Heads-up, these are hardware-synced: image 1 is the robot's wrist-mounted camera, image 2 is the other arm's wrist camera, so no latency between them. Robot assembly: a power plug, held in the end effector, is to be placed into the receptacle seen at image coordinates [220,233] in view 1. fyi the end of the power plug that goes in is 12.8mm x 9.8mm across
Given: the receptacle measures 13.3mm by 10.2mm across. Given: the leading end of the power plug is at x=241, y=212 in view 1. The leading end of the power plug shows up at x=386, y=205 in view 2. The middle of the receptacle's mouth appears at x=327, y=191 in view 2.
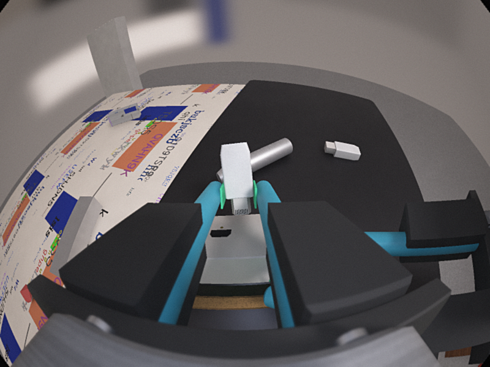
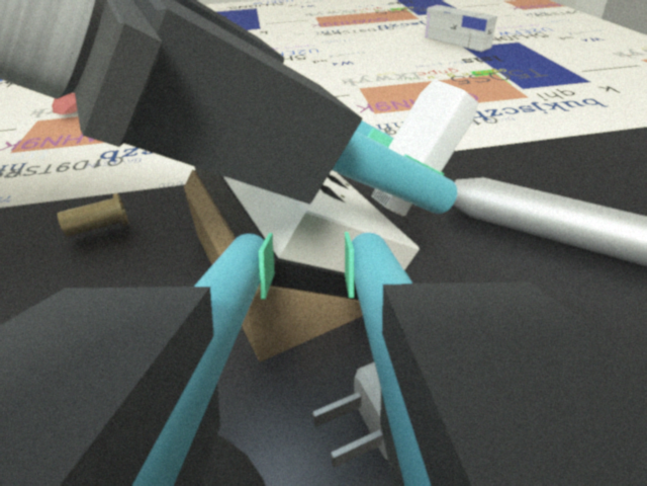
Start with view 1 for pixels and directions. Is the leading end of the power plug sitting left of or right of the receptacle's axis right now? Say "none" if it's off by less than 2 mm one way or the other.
Right
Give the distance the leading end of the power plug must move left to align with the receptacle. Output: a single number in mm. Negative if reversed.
+15
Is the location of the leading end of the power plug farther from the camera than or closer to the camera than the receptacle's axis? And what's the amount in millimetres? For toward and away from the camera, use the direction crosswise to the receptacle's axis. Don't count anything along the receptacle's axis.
Farther, 16 mm
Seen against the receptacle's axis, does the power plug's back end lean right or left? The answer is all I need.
Left
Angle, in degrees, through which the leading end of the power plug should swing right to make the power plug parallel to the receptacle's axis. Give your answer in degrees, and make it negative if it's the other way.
-3
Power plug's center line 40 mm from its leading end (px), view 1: x=235, y=153
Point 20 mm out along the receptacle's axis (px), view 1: x=217, y=202
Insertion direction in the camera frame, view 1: [0.06, 0.98, 0.21]
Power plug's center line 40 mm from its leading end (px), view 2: x=445, y=108
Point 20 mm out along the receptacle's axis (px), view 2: x=355, y=144
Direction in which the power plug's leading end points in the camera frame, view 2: [-0.48, 0.83, 0.27]
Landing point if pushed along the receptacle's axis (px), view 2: x=376, y=220
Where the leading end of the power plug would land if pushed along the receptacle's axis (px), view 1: x=242, y=221
